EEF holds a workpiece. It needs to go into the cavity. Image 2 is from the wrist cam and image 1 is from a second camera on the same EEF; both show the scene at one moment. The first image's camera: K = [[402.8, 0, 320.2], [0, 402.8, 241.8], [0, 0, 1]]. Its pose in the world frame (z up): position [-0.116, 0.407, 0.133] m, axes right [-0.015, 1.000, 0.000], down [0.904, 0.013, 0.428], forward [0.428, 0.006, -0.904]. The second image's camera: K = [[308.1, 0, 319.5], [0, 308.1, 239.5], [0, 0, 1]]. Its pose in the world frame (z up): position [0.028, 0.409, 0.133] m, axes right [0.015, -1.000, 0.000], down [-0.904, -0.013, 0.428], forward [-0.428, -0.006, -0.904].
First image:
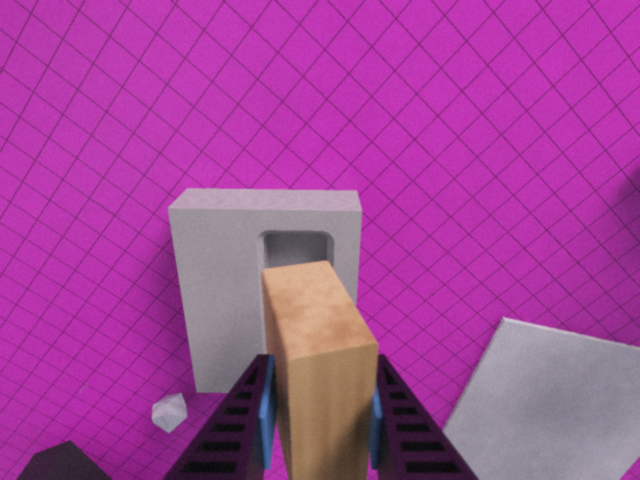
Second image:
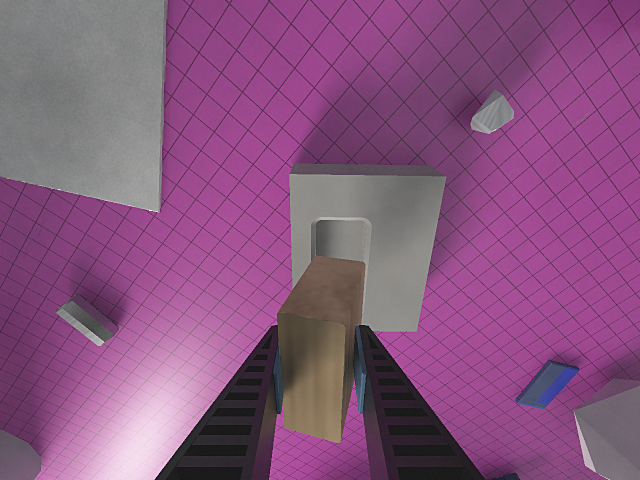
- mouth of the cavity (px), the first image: (296, 299)
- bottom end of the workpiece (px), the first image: (297, 332)
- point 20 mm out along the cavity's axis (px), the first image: (292, 338)
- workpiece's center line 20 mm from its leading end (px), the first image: (316, 385)
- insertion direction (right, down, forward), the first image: [0.00, -0.43, 0.90]
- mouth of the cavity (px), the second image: (339, 272)
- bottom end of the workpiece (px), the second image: (337, 311)
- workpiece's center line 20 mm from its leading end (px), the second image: (323, 349)
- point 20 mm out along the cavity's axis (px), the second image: (342, 300)
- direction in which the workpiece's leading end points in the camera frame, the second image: [0.27, -0.39, 0.88]
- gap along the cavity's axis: 21.9 mm
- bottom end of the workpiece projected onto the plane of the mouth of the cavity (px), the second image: (334, 279)
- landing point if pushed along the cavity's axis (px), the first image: (301, 291)

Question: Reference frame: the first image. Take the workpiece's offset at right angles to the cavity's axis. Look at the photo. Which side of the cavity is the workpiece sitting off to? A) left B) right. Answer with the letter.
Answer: B

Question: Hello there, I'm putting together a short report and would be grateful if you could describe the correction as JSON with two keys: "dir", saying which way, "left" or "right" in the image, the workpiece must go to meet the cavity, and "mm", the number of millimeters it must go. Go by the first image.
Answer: {"dir": "left", "mm": 1.4}

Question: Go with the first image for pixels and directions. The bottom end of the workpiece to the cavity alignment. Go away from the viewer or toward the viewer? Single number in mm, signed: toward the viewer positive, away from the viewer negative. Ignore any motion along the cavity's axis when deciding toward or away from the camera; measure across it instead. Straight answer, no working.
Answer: -3.6

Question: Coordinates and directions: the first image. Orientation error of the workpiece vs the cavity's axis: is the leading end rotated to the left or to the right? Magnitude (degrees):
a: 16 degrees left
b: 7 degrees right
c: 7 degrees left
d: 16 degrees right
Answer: a

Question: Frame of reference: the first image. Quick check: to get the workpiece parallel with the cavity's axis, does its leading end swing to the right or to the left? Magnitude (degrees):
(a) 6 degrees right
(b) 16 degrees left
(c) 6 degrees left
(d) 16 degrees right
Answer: d

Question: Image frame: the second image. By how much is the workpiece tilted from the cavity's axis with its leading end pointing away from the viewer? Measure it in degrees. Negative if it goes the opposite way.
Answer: 3

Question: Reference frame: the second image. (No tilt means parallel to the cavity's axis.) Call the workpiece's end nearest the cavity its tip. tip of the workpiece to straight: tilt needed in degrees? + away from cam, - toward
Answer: -3°

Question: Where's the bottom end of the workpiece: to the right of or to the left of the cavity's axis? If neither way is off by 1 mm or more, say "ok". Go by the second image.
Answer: left

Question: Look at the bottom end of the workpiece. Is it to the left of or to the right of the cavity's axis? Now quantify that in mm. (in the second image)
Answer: 2.1 mm left
